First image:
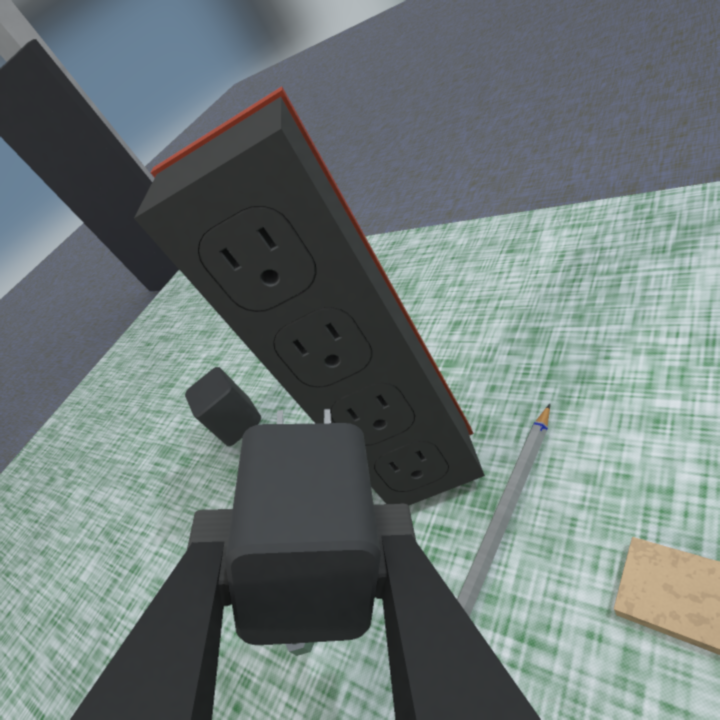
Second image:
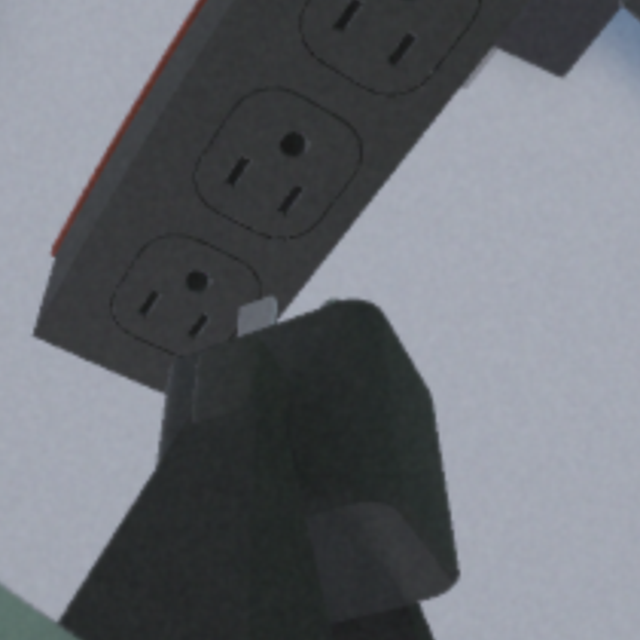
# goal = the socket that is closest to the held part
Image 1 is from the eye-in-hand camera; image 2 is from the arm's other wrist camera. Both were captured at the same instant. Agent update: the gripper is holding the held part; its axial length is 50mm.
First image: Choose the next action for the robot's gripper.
Swing the held part's back end 5° away from the camera, pivoting on its tip. Roll it 31° counterclockwise, as seen from its back end. Shift the held part 8 mm right and 2 mm away from the camera. Then slide it straight in.
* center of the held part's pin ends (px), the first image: (303, 431)
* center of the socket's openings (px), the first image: (324, 350)
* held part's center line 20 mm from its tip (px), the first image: (303, 486)
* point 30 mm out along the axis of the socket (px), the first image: (330, 412)
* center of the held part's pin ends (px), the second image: (302, 318)
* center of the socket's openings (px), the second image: (278, 167)
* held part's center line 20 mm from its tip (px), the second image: (303, 408)
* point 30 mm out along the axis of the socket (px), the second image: (284, 252)
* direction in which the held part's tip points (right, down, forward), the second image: [-0.08, -0.57, 0.82]
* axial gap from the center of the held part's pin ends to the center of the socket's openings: 38 mm
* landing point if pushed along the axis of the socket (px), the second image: (291, 200)
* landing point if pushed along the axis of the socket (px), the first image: (299, 347)
